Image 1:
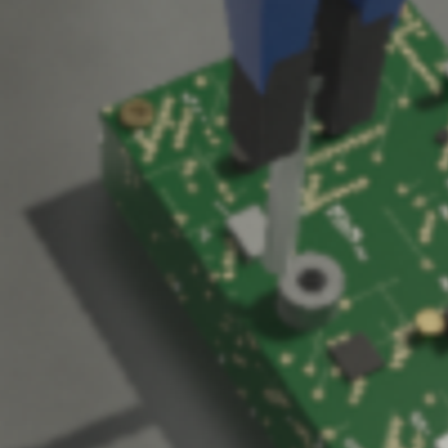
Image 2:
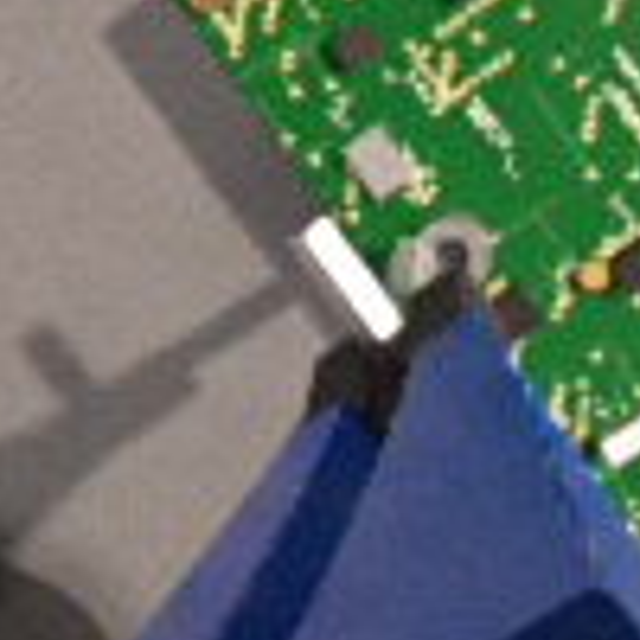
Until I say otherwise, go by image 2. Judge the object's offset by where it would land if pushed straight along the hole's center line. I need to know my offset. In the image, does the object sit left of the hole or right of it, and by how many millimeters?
Left of it, 6.3 mm
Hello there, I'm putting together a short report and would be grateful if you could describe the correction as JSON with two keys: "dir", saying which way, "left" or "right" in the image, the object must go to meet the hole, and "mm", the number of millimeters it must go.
{"dir": "right", "mm": 6.3}
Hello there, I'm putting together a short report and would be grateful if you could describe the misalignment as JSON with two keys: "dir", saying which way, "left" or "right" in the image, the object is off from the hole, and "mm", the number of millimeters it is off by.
{"dir": "left", "mm": 6.3}
